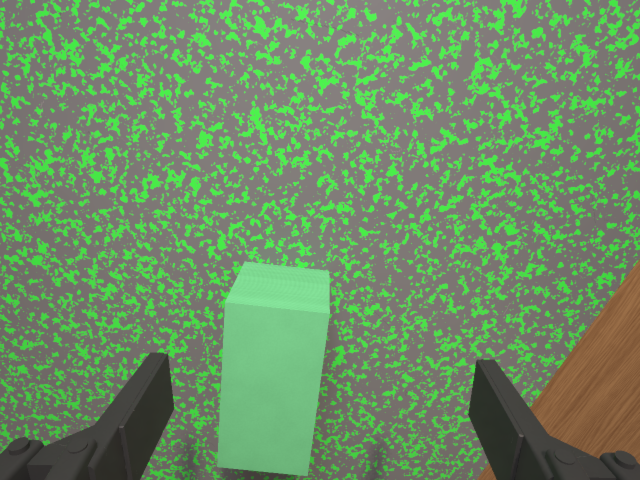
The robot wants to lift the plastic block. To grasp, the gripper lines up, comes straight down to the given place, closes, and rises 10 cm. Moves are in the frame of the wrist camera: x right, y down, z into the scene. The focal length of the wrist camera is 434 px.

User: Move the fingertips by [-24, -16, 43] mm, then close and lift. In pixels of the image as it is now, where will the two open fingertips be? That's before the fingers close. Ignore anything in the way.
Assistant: [151, 316] and [386, 320]

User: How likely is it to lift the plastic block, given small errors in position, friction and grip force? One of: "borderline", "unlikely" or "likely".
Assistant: borderline

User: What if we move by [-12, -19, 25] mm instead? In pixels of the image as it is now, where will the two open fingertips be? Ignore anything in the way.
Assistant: [163, 316] and [423, 321]

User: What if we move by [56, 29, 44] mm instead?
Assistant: [325, 412] and [560, 417]

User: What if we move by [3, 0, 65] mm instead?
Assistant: [221, 339] and [433, 344]

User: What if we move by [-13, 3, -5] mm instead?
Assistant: [130, 394] and [441, 401]

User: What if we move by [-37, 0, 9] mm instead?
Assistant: [83, 373] and [368, 379]

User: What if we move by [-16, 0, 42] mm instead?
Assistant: [167, 351] and [403, 356]

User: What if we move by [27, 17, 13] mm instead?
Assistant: [251, 414] and [529, 420]
